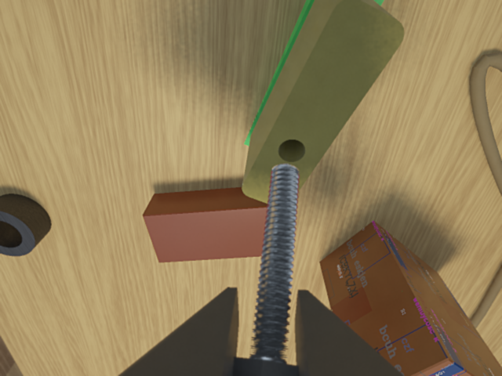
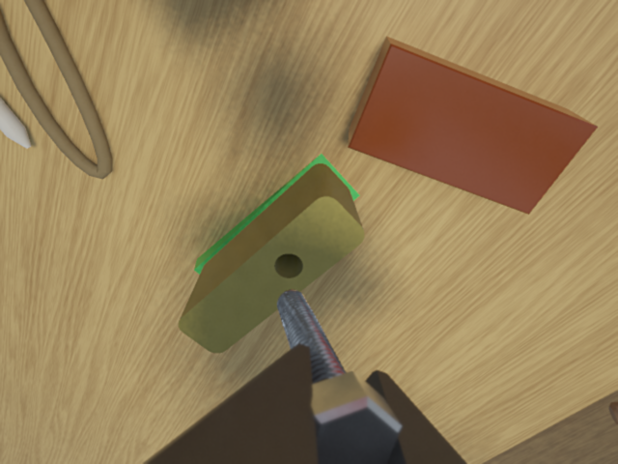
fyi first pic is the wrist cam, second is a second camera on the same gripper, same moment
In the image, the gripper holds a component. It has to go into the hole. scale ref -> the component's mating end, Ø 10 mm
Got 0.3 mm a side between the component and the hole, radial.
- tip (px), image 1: [285, 171]
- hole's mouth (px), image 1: [291, 151]
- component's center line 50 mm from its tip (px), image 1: [271, 325]
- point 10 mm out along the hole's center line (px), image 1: [292, 165]
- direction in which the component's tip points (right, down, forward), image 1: [0.13, -0.85, 0.51]
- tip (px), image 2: [291, 302]
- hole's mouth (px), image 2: [288, 266]
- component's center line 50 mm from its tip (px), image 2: [327, 388]
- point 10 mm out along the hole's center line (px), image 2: [288, 280]
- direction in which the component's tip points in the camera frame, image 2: [-0.20, -0.20, 0.96]
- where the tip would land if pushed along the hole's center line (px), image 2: [292, 274]
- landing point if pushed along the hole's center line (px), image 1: [285, 144]

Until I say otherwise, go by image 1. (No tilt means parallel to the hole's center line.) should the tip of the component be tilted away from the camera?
yes

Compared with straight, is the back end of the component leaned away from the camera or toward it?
Away from the camera

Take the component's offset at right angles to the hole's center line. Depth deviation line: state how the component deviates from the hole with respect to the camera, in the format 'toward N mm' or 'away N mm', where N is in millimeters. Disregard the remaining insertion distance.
toward 3.1 mm

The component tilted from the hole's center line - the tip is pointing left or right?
right

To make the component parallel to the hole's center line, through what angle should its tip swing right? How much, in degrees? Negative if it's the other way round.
-5

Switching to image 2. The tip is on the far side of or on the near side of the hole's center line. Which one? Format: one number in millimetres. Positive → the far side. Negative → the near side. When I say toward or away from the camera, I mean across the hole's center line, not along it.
3.7

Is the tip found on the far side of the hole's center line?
yes

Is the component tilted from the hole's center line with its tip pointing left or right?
left
